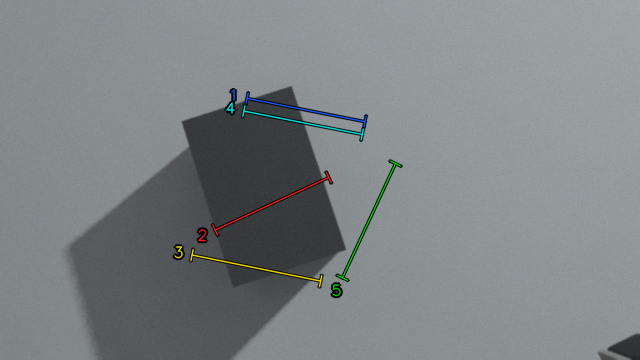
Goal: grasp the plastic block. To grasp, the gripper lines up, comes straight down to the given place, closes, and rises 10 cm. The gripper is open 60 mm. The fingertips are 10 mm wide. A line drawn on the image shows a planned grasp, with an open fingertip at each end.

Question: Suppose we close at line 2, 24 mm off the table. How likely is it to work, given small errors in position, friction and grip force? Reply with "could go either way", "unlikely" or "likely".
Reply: likely
